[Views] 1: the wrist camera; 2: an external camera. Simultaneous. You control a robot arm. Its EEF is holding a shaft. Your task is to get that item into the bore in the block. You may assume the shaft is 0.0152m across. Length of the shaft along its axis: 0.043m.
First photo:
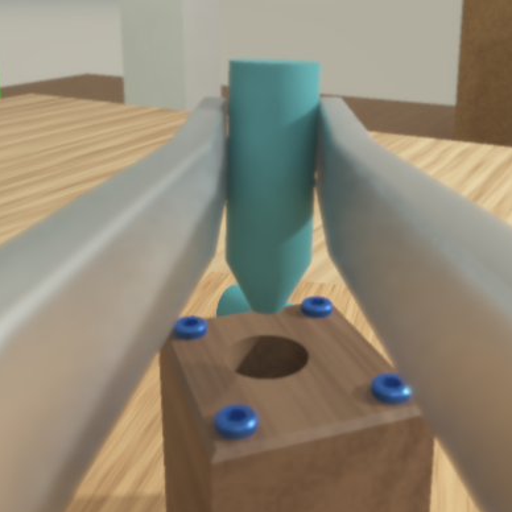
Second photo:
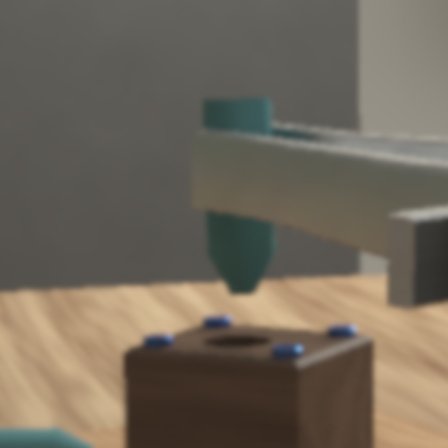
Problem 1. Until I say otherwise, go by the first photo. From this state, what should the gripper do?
Swing the shaft's back end 4 degrees toward the viewer, pivoting on its tip. Move the shaft 2 mm away from the viewer. Then slide it straight in.

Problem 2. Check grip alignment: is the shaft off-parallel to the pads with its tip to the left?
yes
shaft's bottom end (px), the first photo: [266, 308]
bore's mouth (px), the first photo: [266, 356]
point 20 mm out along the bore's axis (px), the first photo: [266, 254]
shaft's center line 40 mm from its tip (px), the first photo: [273, 82]
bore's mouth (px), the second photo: [236, 341]
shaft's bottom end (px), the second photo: [242, 294]
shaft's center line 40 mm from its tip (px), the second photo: [236, 114]
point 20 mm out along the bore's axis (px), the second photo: [235, 252]
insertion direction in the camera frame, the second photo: [0.01, 1.00, 0.04]
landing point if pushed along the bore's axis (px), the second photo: [243, 342]
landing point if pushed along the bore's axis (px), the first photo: [266, 362]

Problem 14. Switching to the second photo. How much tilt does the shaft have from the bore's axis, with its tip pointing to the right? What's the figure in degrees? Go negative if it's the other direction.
1

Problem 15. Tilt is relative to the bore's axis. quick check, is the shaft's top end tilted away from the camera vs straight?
yes

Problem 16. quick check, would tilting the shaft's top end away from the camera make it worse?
yes
